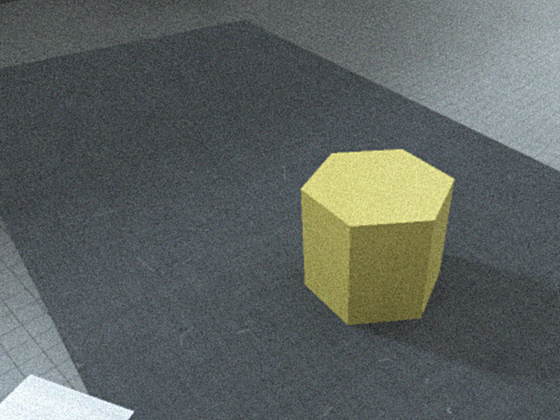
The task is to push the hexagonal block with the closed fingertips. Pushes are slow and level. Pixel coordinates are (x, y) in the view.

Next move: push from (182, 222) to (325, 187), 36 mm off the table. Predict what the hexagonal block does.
It slides, and turns clockwise by about 20° (seen from above).
